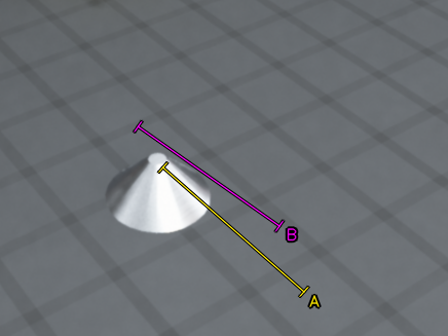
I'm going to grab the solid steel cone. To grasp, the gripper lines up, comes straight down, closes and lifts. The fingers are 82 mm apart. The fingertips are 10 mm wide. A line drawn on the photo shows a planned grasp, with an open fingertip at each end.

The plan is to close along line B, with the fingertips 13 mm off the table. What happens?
A finger catches its edge, and pushes it aside.
